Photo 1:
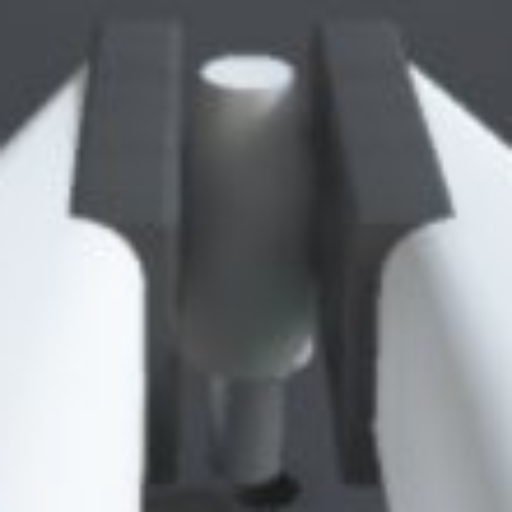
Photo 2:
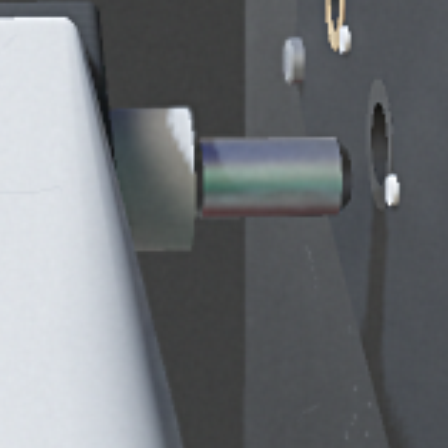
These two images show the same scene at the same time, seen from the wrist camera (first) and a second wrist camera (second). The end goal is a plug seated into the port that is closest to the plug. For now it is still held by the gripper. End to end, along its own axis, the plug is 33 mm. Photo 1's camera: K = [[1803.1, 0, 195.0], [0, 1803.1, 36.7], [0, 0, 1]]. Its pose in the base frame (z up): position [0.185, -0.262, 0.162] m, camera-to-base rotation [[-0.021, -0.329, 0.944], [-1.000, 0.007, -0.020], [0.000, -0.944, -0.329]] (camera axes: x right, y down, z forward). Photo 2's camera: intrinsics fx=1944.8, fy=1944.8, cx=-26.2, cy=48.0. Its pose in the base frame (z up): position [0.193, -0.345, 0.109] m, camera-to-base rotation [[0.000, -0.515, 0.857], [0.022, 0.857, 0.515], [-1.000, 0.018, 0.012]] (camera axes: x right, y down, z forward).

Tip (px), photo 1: [243, 473]
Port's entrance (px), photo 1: [262, 489]
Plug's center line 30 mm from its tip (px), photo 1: [247, 108]
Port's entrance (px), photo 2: [380, 143]
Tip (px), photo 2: [346, 175]
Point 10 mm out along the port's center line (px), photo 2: [236, 146]
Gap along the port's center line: 2 mm
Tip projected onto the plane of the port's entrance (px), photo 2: [382, 175]
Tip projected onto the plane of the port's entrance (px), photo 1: [243, 501]

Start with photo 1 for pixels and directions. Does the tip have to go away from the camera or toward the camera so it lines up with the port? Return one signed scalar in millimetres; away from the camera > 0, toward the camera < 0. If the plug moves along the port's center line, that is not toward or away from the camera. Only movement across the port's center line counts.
2

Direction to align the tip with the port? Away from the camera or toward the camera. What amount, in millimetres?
Away, 2 mm

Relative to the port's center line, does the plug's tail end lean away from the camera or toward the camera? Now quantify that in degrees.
0°
